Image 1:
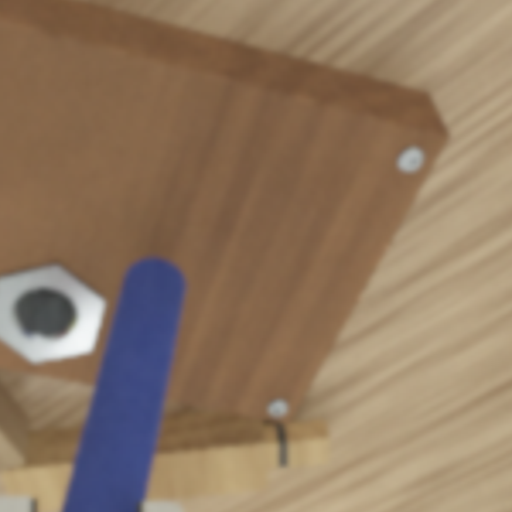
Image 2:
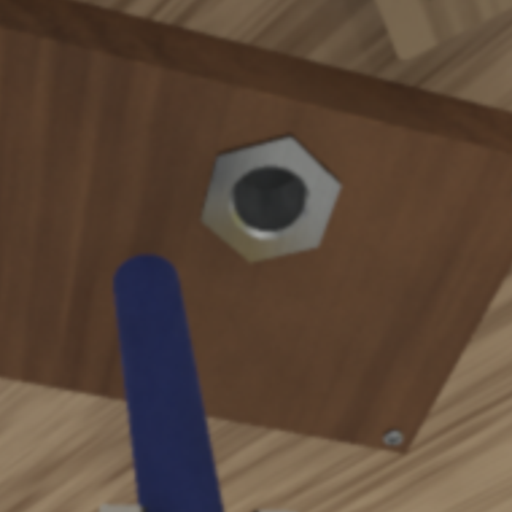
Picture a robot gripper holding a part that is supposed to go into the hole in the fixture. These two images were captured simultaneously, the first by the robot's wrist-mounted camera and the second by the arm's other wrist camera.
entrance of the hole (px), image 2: (269, 203)
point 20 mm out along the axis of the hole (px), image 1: (38, 377)
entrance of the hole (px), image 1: (44, 315)

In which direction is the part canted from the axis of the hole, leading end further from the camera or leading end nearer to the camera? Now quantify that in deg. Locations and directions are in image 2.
0°

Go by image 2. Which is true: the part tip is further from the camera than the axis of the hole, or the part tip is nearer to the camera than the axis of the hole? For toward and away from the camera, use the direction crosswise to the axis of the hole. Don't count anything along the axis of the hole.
further

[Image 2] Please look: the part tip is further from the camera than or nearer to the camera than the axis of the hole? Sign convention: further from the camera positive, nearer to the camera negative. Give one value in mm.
14.1
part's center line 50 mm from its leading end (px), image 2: (175, 474)
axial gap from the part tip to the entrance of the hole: 6.6 mm
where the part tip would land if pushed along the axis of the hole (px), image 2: (148, 262)
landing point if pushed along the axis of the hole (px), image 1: (154, 265)
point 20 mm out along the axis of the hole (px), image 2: (272, 267)

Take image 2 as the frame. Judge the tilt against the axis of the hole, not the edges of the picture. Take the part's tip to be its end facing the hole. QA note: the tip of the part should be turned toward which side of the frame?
Right
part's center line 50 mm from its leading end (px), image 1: (113, 465)
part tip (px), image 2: (146, 282)
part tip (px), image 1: (154, 284)
